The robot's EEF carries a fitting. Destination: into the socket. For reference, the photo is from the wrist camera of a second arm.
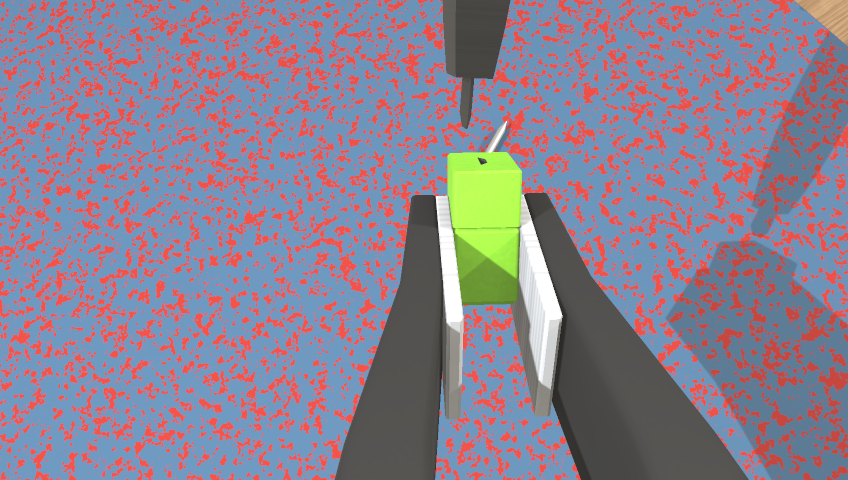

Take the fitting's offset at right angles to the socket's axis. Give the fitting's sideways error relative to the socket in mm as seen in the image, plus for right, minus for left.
-3 mm
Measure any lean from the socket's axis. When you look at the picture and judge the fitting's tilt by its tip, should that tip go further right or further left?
The tip should go further right.
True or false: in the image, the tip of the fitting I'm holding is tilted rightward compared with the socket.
False
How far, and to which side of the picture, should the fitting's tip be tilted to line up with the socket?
4° to the right
